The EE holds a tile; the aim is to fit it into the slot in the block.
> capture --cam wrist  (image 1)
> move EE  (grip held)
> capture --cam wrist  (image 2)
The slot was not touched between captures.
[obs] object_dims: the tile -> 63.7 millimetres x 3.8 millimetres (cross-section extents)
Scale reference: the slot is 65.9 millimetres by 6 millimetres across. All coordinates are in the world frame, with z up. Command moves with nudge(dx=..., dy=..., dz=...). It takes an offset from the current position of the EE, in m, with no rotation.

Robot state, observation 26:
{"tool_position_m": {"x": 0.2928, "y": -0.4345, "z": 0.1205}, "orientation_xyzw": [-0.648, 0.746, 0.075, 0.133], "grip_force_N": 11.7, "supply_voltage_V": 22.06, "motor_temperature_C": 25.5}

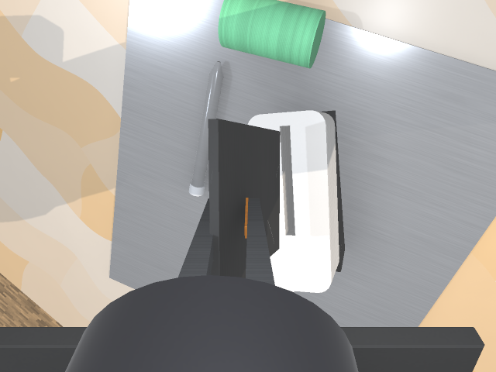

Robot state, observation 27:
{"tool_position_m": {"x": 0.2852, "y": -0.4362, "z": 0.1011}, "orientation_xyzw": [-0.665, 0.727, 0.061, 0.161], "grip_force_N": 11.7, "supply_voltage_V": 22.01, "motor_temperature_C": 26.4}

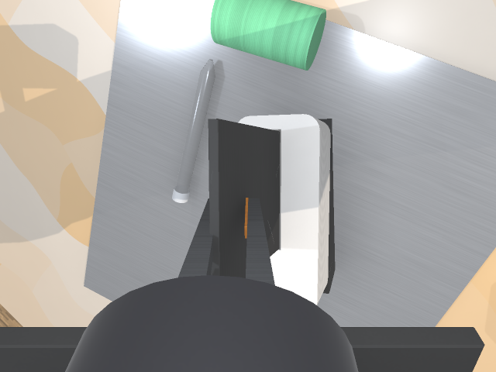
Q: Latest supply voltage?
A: 22.01 V
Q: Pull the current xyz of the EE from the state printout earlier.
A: {"x": 0.2852, "y": -0.4362, "z": 0.1011}
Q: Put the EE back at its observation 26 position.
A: nudge(dx=0.0076, dy=0.0017, dz=0.0194)
